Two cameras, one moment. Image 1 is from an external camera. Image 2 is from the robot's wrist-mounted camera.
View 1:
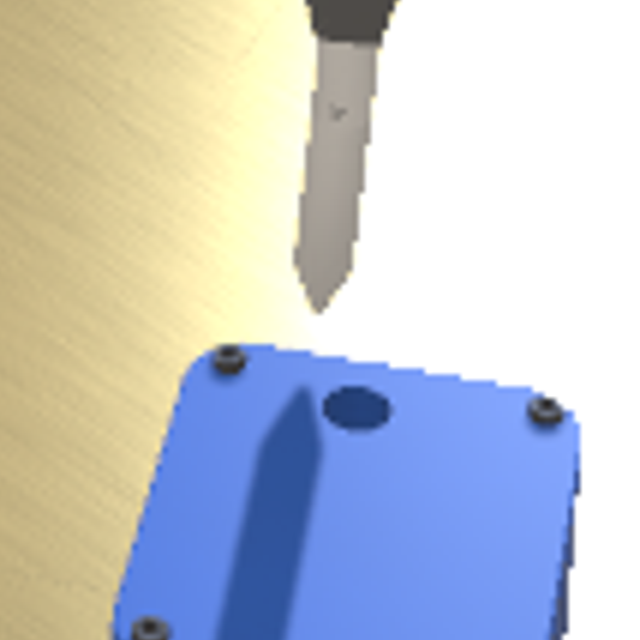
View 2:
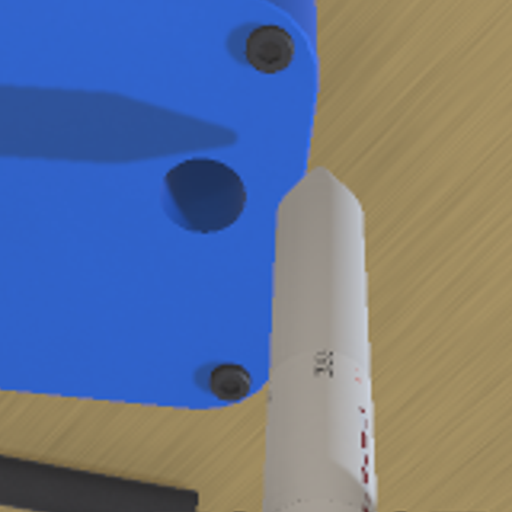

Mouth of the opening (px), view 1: [356, 408]
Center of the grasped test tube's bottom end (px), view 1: [317, 308]
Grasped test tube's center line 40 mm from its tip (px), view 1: [348, 61]
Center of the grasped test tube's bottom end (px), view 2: [319, 175]
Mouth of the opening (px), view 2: [202, 196]
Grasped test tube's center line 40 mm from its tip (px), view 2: [319, 455]
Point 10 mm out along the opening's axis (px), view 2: [196, 246]
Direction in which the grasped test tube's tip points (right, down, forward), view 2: [0.00, -0.61, 0.79]
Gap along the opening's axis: 6.1 mm
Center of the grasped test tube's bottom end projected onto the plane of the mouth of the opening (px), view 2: [318, 147]
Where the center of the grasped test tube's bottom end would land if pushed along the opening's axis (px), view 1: [315, 345]

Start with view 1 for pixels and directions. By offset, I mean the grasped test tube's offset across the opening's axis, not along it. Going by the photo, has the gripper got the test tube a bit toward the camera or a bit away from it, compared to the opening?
A bit away from the camera, 12.5 mm.

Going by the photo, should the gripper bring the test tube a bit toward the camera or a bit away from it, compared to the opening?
A bit toward the camera, 12.5 mm.

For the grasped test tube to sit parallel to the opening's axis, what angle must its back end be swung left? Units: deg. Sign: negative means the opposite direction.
3

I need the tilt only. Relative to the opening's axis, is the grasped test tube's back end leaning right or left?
Right

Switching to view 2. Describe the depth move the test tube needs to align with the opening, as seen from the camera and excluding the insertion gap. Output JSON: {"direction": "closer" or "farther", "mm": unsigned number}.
{"direction": "farther", "mm": 6.8}

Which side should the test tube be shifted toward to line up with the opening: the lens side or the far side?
the far side

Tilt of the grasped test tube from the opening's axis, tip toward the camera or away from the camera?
Toward

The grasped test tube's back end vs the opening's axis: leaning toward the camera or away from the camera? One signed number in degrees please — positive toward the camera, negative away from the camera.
-3

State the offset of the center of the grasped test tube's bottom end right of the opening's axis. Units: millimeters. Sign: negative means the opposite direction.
12.2

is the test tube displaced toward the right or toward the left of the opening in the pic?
toward the right
